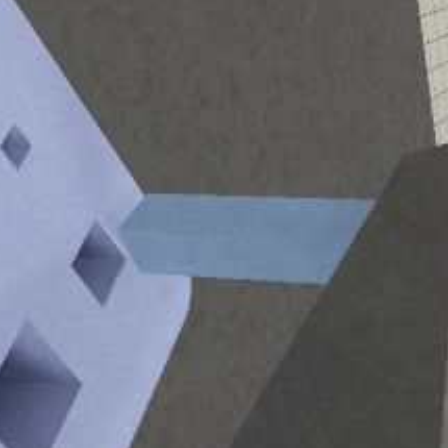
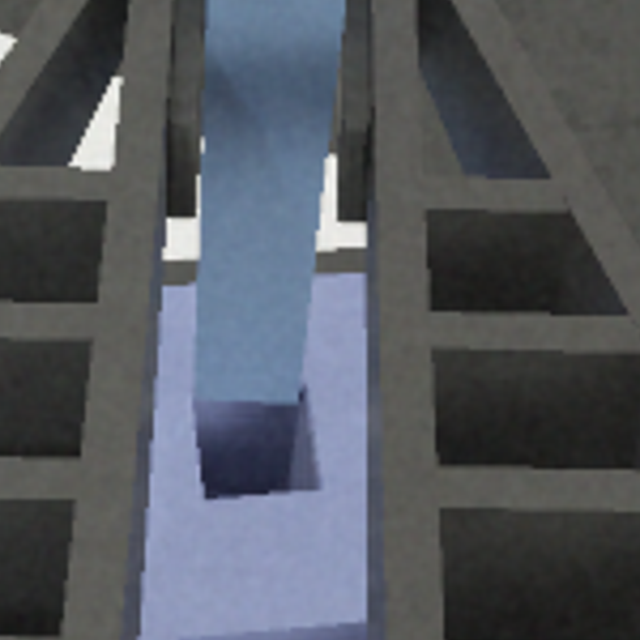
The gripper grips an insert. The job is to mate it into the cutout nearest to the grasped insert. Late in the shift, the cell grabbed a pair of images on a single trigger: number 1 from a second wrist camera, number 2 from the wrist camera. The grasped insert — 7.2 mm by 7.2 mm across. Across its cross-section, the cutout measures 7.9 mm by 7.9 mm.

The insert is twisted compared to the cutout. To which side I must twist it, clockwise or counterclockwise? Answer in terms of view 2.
Counterclockwise
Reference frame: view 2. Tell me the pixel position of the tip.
[247, 354]
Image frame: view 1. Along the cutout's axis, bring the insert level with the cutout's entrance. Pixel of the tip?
[112, 233]
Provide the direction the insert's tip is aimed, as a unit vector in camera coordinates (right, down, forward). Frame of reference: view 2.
[-0.08, 0.51, 0.86]
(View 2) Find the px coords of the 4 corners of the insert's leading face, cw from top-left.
[198, 304], [301, 308], [298, 405], [192, 401]
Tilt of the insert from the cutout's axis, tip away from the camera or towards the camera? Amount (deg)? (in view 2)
7.4° away
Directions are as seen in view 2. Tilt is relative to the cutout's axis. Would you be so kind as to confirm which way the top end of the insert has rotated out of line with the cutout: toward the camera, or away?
Toward
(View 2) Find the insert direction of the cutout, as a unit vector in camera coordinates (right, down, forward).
[-0.12, 0.61, 0.78]
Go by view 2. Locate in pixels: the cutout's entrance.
[254, 440]
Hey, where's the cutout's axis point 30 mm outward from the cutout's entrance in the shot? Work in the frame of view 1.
[315, 257]
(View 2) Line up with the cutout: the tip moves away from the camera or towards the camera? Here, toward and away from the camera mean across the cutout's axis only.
Towards
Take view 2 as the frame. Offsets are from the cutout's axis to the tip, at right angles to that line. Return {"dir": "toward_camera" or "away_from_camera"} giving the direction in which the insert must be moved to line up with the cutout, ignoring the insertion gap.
{"dir": "toward_camera"}
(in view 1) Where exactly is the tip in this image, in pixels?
[141, 233]
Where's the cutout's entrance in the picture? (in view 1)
[100, 261]
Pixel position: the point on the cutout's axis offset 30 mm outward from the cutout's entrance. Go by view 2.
[289, 203]
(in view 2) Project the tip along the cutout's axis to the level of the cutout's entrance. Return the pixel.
[243, 385]
